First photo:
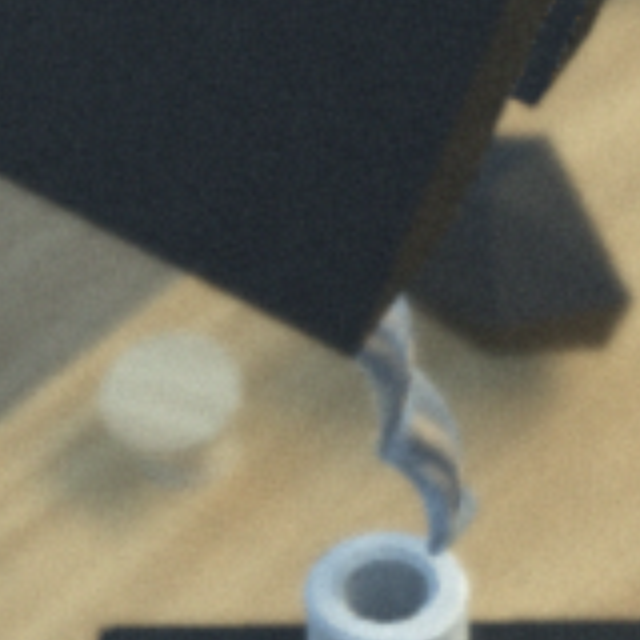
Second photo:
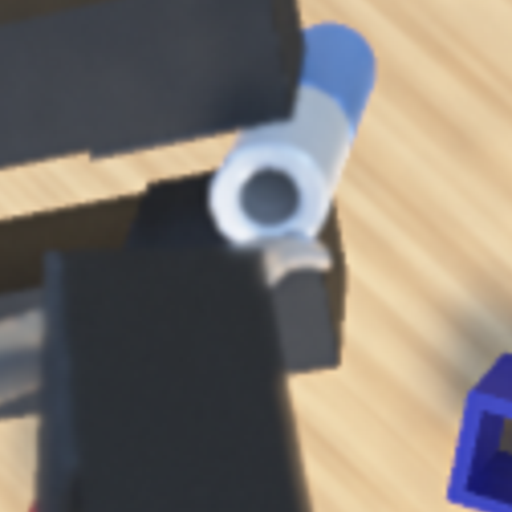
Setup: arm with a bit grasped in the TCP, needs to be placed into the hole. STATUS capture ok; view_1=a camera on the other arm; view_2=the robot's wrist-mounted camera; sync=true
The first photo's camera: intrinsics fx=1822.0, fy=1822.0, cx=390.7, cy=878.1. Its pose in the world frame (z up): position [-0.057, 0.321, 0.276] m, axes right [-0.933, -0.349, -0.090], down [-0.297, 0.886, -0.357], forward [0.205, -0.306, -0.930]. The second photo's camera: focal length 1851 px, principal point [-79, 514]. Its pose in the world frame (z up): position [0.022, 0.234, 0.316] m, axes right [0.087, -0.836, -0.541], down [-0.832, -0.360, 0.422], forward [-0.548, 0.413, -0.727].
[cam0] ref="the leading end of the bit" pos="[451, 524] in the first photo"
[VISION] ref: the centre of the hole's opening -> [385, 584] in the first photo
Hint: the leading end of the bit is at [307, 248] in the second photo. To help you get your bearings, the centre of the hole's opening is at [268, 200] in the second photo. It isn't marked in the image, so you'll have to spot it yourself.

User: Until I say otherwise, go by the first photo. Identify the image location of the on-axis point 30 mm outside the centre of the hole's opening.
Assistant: [365, 47]

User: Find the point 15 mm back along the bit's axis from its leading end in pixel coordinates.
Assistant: [381, 363]

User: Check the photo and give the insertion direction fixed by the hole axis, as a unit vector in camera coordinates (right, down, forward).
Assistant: [0.02, 0.58, 0.82]

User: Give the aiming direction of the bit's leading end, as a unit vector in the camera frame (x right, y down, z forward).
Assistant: [0.24, 0.31, 0.92]

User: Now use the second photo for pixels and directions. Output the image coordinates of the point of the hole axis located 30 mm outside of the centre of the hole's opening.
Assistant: [192, 364]

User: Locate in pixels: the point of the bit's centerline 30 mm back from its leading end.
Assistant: [91, 328]

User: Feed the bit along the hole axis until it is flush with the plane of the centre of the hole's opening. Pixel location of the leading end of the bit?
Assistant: [310, 239]

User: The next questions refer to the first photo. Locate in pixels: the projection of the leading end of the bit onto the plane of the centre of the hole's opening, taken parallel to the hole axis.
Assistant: [451, 548]

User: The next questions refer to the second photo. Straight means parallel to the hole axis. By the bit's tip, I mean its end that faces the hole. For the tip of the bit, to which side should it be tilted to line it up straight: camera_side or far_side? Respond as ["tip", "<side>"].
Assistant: ["tip", "camera_side"]

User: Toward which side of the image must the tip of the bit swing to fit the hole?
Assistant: Left

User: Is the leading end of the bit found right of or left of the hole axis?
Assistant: Right

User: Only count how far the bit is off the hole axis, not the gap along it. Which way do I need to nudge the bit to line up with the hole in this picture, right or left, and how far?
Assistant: Left, 4.1 mm

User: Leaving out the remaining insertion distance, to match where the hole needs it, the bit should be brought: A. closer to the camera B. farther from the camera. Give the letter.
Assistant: A

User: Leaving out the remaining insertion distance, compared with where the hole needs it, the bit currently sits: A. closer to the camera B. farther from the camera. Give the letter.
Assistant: B
